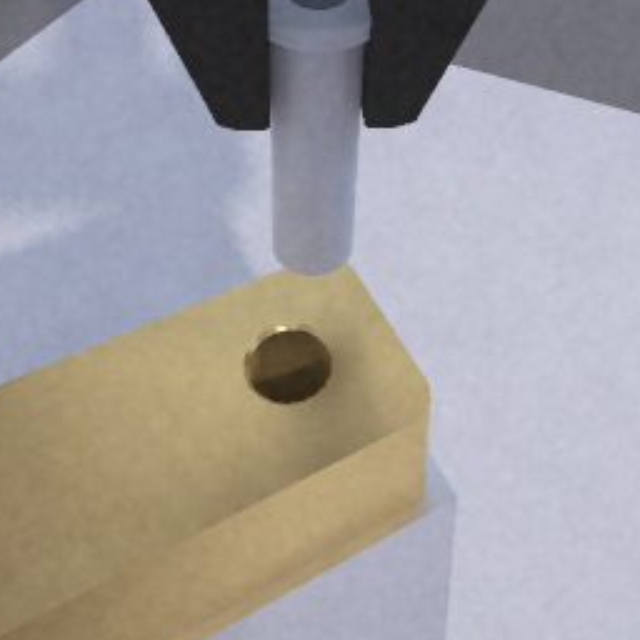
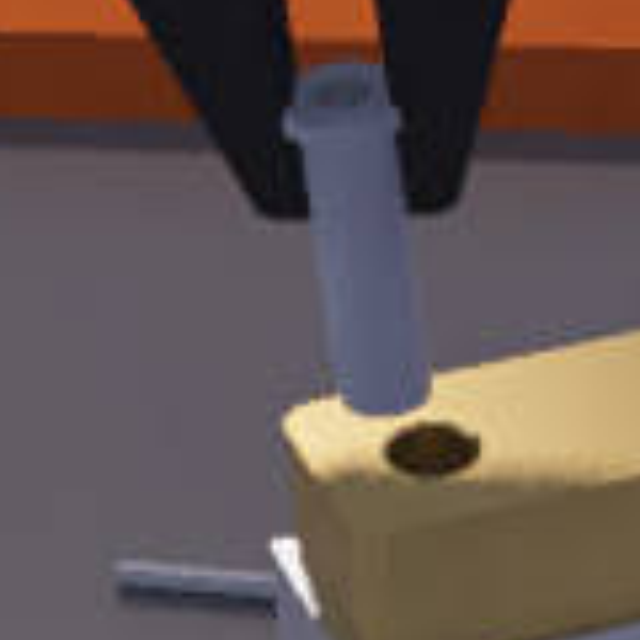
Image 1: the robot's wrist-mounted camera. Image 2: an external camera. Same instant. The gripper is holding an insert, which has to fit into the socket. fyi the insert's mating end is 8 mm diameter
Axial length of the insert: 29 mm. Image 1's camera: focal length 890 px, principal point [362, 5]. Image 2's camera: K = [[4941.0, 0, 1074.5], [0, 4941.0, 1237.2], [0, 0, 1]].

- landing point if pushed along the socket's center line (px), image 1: [316, 307]
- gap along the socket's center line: 9.6 mm
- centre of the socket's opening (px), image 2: [432, 448]
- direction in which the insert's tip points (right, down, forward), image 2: [0.03, 0.74, 0.67]
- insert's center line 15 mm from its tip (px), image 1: [315, 125]
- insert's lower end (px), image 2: [386, 393]
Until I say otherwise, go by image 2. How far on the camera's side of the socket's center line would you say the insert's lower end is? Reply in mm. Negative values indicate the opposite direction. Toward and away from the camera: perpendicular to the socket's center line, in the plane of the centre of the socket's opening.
5.8
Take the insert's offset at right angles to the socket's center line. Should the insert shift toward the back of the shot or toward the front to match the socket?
Toward the back
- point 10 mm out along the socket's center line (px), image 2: [424, 351]
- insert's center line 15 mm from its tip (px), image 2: [363, 241]
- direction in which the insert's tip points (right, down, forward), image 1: [-0.05, 0.84, 0.54]
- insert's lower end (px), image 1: [312, 243]
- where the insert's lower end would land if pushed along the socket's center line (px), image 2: [394, 487]
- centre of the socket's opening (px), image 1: [289, 362]
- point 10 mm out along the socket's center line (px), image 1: [283, 294]
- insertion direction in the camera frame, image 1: [0.01, 0.84, 0.54]
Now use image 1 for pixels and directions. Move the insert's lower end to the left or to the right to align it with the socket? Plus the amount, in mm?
left, 3.1 mm
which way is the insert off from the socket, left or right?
right
